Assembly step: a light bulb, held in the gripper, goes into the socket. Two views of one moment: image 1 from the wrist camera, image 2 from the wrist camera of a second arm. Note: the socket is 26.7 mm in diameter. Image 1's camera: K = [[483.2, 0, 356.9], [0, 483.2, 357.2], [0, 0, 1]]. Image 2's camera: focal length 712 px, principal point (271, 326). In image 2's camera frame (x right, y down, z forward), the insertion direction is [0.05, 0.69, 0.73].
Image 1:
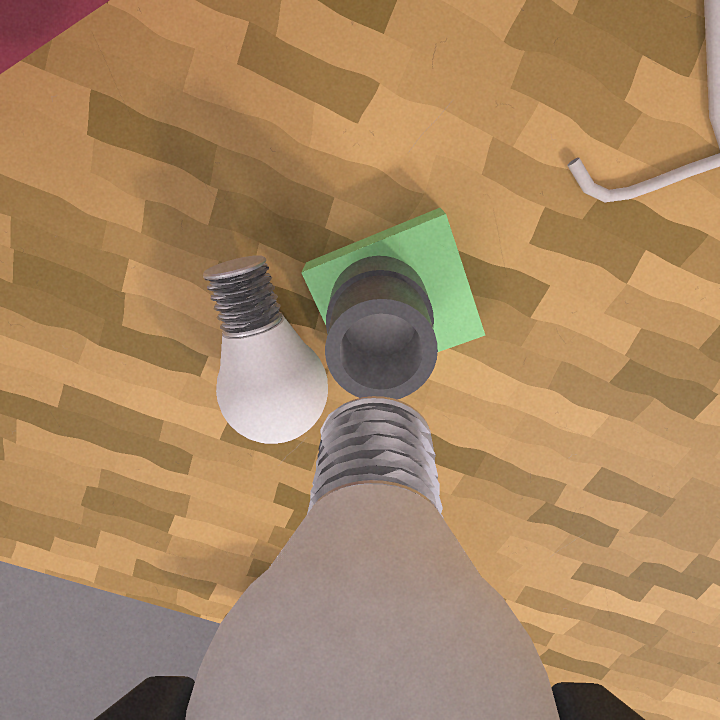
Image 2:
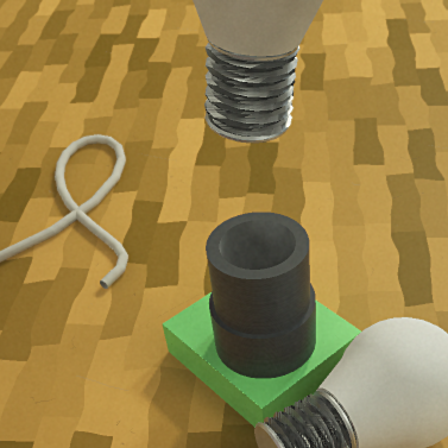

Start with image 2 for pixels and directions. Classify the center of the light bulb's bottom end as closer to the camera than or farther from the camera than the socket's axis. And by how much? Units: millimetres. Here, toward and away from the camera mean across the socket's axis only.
2 mm closer
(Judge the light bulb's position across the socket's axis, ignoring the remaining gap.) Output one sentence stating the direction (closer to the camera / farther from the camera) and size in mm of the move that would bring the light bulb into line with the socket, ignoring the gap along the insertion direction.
Move it 2 mm farther from the camera.
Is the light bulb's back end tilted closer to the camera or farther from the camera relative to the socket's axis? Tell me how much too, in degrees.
1° farther
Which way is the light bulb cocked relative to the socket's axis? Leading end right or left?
left
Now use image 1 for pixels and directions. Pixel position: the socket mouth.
(381, 352)
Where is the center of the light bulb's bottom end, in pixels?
(376, 437)
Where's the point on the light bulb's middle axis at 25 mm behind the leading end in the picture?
(374, 528)
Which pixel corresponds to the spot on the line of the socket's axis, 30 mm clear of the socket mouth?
(383, 399)
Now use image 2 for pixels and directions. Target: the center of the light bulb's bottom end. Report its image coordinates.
(247, 122)
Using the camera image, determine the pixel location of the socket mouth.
(257, 243)
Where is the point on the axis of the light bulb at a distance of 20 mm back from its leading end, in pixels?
(251, 56)
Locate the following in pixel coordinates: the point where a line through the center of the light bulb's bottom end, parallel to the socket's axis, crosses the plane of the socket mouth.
(258, 248)
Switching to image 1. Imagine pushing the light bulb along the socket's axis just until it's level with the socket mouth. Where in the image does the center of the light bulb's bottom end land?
(374, 351)
